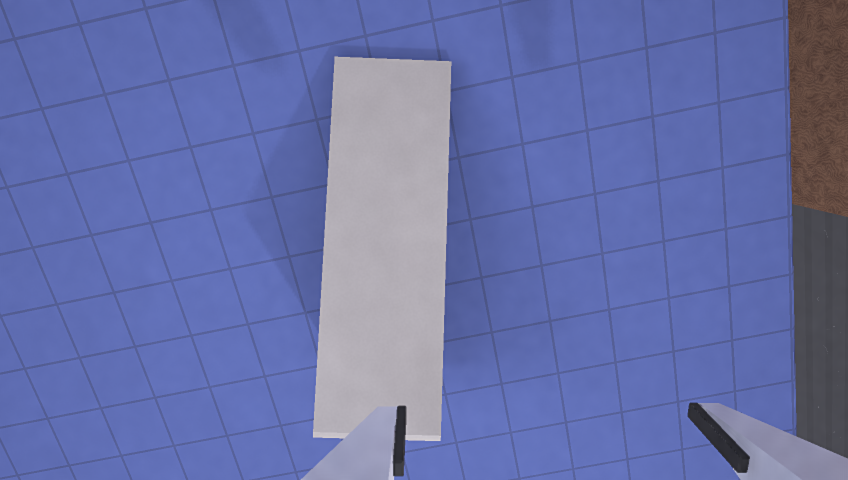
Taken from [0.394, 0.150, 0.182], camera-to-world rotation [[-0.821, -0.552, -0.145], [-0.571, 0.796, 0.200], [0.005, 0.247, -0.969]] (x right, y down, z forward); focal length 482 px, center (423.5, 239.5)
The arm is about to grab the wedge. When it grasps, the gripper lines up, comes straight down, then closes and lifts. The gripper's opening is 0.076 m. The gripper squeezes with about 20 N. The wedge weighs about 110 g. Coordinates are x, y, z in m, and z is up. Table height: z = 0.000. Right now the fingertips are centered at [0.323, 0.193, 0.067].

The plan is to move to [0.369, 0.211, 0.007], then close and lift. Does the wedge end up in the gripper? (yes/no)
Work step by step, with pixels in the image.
Open fingertips: [287, 291] and [484, 289]
Their height above the table: 0.007 m
Way in: clear.
The fingers overlap it by 0.030 m from their tips.
Width at the pads: 0.040 m
Once gripped, the pads press on it head-on.
Weight: about 110 g
Center of mass: [386, 281], 0.007 m horizontally from the middle of where it's gripped
The pads can hold that.
Answer: yes

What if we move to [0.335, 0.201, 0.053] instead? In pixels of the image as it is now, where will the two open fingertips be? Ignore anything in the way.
[358, 380] and [613, 377]

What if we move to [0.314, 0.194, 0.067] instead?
[432, 430] and [710, 427]

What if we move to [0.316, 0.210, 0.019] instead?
[398, 376] and [600, 374]

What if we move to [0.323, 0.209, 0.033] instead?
[383, 384] and [603, 381]

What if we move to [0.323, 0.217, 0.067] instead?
[359, 471] and [631, 468]
